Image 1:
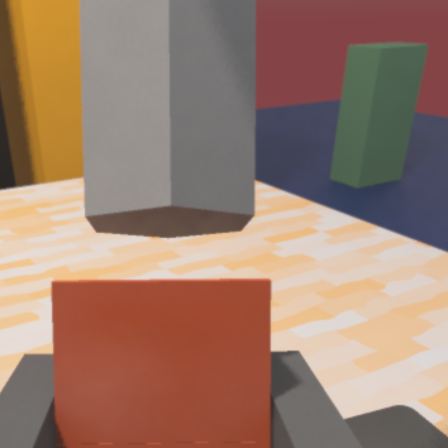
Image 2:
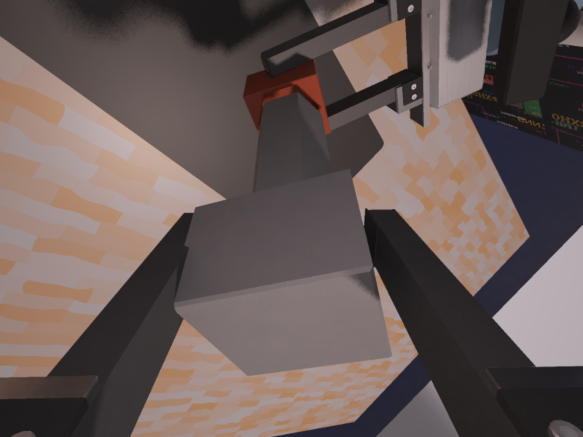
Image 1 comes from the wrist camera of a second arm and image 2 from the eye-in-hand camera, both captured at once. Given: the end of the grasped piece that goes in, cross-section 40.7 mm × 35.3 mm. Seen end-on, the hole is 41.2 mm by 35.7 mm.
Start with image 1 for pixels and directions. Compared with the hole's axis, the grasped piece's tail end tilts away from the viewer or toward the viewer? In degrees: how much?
0°
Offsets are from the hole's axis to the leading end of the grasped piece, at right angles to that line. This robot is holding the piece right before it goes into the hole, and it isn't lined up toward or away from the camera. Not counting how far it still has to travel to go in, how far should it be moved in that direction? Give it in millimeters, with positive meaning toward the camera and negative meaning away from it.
-1.1 mm
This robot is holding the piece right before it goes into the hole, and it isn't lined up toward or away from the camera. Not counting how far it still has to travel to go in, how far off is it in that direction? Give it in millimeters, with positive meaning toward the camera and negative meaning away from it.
+1.1 mm
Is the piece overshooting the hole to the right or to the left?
right
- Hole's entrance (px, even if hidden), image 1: (161, 287)
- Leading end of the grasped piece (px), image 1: (169, 224)
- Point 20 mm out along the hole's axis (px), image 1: (160, 197)
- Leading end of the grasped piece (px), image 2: (289, 123)
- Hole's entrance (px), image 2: (288, 116)
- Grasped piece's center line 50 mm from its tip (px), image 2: (290, 172)
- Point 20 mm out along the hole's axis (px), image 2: (289, 131)
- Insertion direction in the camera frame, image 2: [-0.02, -0.71, 0.71]
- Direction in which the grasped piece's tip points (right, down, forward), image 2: [-0.02, -0.71, 0.71]
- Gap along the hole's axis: 13.9 mm
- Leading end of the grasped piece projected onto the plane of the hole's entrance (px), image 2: (289, 112)
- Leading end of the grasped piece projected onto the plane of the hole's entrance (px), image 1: (169, 286)
